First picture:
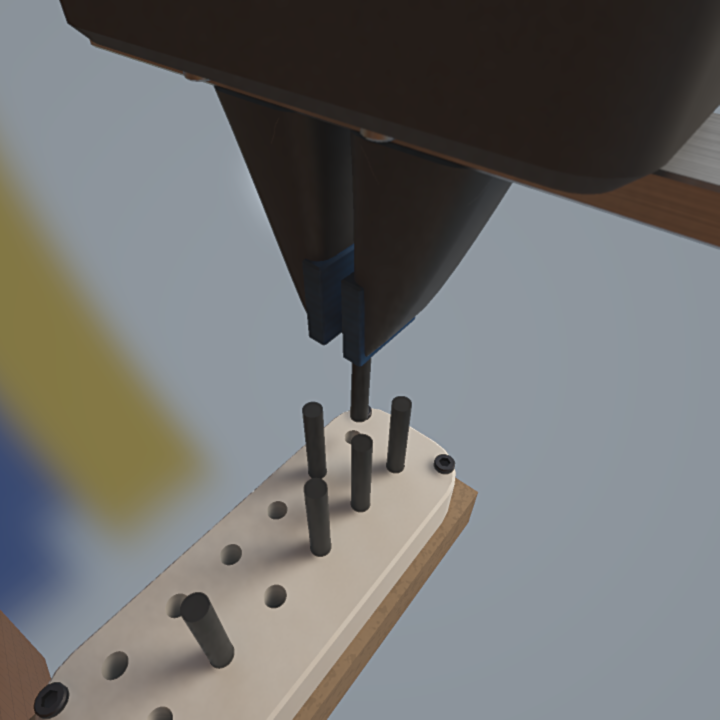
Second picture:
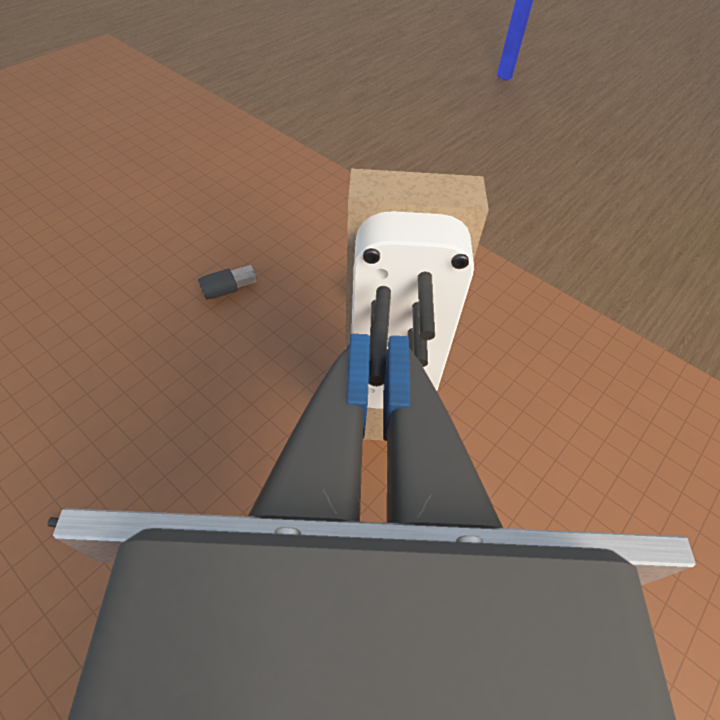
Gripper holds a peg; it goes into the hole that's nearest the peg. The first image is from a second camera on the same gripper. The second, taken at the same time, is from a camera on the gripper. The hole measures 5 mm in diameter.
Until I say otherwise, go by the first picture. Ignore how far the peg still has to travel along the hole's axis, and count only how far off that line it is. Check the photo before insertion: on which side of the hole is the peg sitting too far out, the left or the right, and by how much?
The right, 1.5 mm
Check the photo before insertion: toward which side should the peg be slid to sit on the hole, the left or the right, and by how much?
The left, 1.5 mm
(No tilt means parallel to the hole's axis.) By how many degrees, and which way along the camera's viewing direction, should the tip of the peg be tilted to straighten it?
6° away from the camera
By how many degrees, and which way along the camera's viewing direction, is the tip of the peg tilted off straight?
6° toward the camera
